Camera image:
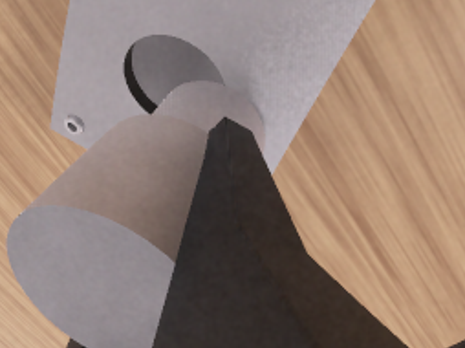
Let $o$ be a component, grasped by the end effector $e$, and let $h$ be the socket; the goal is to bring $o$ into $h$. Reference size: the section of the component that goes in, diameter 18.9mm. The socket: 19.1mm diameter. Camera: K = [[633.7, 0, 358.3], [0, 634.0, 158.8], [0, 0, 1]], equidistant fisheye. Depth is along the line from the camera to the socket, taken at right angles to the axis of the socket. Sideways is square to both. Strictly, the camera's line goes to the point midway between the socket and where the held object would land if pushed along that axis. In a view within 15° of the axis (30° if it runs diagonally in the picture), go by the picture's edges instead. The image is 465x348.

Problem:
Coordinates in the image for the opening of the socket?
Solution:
(173, 84)
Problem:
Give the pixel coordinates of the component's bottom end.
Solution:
(213, 127)
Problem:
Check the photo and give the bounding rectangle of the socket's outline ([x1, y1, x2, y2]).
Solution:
[123, 34, 226, 130]
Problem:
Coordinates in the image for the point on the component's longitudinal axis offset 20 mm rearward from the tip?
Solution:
(163, 203)
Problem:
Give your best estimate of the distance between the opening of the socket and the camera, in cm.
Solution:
10.6 cm
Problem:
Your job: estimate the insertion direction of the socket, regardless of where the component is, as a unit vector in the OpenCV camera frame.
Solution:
[0.22, -0.65, 0.73]
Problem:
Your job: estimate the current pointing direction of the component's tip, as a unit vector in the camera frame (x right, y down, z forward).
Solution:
[0.19, -0.58, 0.79]
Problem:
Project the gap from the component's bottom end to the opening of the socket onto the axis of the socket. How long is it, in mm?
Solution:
1.1 mm
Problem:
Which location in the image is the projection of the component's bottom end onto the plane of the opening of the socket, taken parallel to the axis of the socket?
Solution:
(216, 123)
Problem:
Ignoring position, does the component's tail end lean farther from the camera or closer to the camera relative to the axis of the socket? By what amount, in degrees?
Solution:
6 deg closer
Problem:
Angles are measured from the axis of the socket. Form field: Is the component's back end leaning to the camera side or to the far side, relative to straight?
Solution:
The back end leans 6° to the camera side.
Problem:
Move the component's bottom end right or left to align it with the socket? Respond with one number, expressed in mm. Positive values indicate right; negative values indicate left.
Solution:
-9.6
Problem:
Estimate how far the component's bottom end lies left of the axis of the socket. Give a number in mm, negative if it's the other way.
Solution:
-9.6
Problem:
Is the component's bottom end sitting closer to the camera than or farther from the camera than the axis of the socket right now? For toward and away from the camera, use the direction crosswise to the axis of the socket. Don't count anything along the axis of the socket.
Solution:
Farther
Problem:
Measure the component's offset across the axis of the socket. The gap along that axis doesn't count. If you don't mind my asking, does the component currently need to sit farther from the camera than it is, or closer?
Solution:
closer
